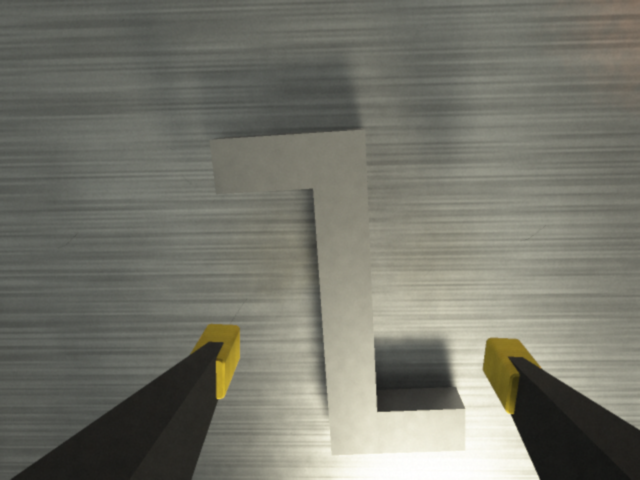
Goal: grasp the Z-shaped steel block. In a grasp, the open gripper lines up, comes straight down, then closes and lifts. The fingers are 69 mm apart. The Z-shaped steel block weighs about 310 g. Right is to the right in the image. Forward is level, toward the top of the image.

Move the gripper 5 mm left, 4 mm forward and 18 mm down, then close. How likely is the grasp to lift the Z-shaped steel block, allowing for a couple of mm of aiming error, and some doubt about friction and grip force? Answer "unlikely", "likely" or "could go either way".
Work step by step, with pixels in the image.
Open fingertips: (234, 305) and (452, 315)
Their height above the table: 18 mm
Way in: clear.
Between the pads: nothing. They close 4 mm short of it.
Answer: unlikely
